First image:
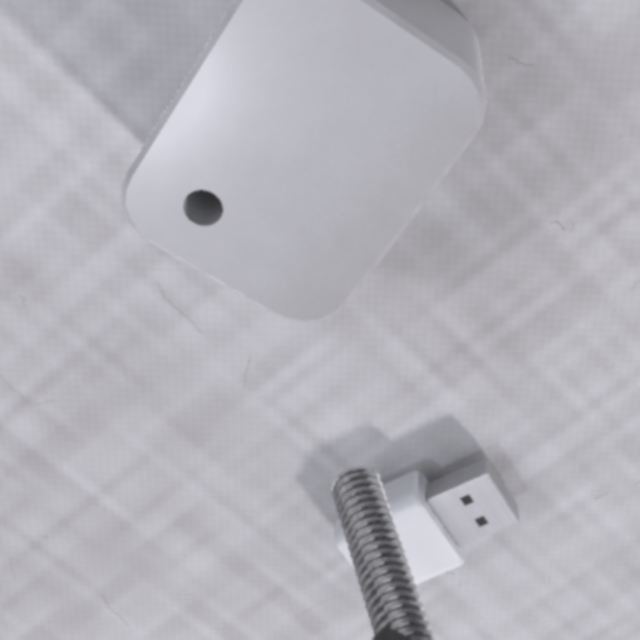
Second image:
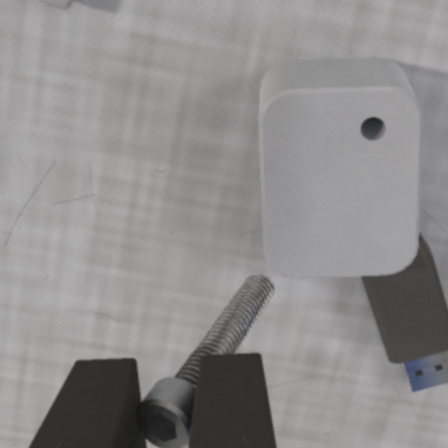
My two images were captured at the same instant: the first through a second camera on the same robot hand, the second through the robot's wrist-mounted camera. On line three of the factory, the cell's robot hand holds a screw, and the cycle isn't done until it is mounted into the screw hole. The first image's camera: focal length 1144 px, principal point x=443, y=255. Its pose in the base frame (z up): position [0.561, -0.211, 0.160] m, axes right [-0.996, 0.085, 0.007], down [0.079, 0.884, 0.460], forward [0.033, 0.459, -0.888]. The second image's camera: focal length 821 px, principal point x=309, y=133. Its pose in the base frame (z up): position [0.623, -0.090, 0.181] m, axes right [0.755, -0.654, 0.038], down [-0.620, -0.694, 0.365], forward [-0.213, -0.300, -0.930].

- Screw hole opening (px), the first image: x=203, y=208
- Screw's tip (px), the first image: x=354, y=482
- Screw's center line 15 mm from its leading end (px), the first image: x=395, y=609
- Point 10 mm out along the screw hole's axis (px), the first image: x=188, y=242
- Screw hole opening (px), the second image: x=373, y=128
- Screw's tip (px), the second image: x=260, y=285
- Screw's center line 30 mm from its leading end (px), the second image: x=173, y=411
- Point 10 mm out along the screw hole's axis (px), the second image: x=378, y=147
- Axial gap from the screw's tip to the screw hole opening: 48 mm
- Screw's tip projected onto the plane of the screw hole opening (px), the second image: x=264, y=163
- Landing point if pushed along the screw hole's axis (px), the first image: x=376, y=256
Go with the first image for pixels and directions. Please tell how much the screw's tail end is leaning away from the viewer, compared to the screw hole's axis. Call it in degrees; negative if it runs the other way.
6
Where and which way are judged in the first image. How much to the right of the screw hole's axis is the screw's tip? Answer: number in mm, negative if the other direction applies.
24
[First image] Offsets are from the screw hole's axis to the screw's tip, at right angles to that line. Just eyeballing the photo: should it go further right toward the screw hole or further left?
It should go further left.
